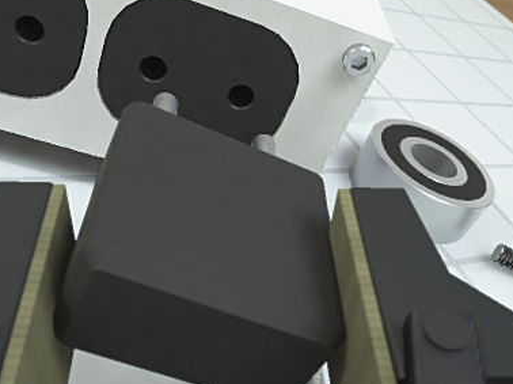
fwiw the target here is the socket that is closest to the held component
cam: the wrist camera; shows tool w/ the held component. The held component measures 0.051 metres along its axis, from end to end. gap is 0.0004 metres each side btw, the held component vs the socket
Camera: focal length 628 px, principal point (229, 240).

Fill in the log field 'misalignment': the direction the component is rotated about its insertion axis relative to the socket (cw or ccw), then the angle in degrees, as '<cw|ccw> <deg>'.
cw 4.9
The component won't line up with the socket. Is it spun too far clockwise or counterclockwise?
It's spun 4.9° too far clockwise.
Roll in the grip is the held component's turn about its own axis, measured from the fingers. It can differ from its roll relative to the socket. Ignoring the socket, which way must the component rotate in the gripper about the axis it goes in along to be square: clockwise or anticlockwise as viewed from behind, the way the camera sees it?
anticlockwise
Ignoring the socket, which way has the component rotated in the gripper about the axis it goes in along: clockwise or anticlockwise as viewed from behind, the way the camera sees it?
clockwise
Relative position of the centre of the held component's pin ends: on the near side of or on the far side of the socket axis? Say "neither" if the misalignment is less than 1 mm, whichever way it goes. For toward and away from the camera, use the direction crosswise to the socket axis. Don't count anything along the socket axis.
Near side
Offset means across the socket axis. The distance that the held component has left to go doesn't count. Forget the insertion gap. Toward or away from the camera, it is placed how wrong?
Too much toward the camera
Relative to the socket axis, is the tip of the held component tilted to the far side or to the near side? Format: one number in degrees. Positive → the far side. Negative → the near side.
2.3
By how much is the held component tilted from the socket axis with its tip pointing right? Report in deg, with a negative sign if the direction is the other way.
1.9
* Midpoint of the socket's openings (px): (197, 83)
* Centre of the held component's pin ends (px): (215, 123)
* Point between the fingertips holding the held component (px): (202, 242)
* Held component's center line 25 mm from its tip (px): (208, 209)
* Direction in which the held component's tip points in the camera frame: [0.03, -0.65, 0.76]
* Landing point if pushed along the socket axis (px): (217, 67)
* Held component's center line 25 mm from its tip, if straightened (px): (213, 214)
